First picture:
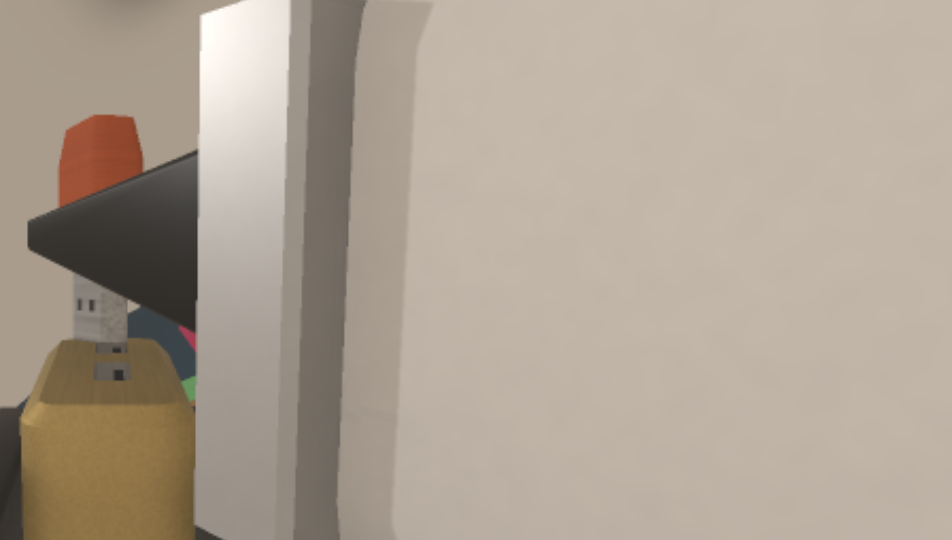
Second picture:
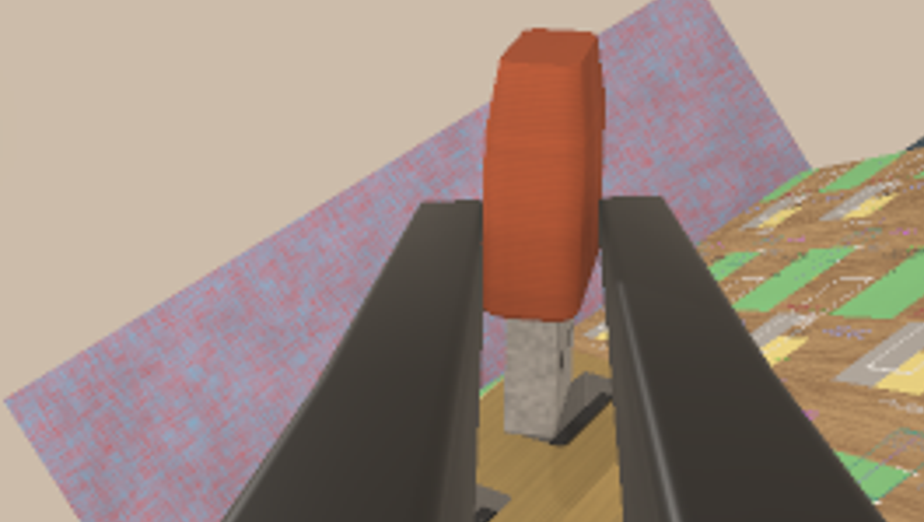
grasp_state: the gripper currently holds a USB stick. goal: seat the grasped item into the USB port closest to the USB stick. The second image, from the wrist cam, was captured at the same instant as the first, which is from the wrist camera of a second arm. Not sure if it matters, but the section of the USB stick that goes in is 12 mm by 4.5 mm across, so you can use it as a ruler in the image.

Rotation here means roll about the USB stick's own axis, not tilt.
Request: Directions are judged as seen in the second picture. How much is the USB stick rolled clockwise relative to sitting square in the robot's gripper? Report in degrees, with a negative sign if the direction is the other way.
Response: 9
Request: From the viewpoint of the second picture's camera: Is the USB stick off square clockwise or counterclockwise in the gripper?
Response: Clockwise
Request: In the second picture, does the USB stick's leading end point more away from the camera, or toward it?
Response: Away
